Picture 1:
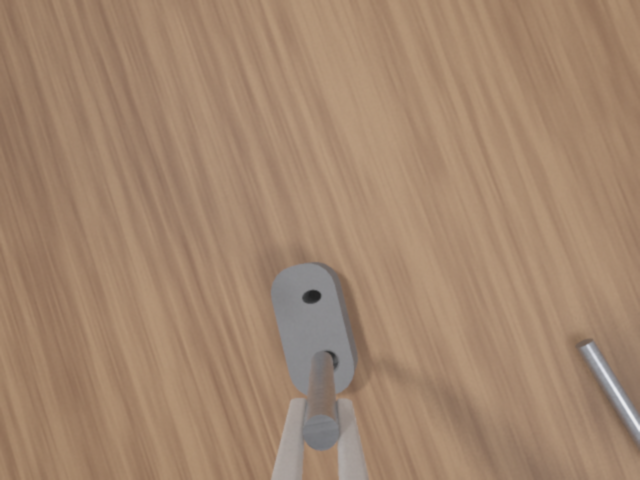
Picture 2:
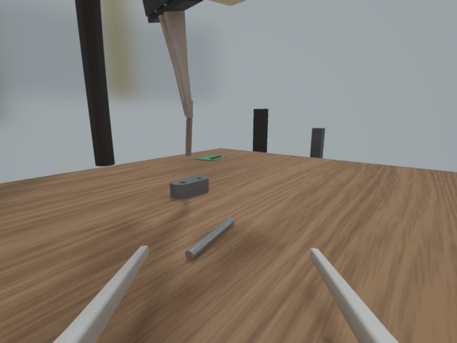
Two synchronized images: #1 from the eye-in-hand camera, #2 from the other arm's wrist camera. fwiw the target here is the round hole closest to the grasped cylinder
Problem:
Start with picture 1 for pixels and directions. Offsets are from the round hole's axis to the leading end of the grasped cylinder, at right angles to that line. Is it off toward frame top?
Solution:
Yes
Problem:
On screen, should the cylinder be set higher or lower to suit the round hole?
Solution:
lower
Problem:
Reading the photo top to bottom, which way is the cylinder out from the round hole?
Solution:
Toward the top
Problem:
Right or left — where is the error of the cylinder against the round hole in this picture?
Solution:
Right
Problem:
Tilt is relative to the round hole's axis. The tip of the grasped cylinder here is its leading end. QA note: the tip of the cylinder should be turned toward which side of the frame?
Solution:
Right
